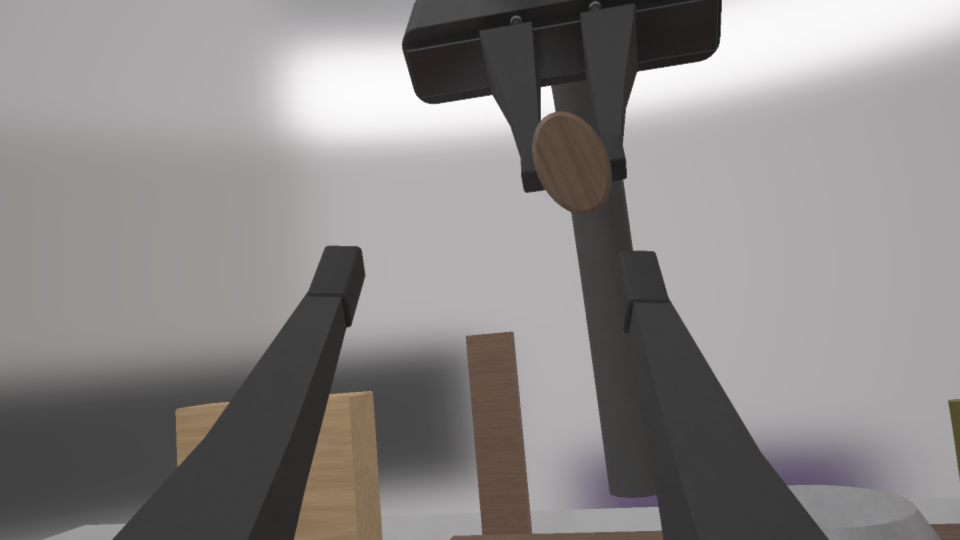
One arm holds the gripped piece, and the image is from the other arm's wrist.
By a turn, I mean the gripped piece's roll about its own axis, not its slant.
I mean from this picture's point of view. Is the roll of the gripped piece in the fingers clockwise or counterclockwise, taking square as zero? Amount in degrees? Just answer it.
counterclockwise, 17.4°
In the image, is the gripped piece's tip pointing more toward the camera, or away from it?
toward
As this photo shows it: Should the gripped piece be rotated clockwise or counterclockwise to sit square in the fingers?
clockwise
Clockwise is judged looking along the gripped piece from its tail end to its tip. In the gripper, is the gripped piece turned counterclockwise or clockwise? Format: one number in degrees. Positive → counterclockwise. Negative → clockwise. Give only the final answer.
-17.4
